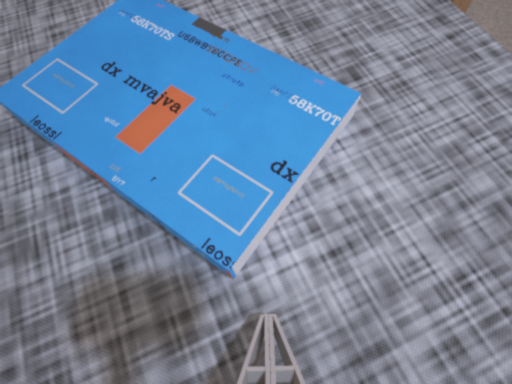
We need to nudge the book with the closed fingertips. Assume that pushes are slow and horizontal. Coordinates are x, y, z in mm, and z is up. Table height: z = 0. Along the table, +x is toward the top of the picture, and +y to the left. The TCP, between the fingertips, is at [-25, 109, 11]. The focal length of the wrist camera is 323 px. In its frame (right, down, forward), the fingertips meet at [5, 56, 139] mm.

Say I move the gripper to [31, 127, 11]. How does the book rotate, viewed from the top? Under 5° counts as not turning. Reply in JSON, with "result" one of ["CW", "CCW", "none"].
{"result": "none"}

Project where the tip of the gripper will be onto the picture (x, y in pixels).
[229, 203]

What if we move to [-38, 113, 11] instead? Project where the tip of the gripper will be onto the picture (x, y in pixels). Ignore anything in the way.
[258, 355]

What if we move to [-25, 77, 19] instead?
[346, 321]
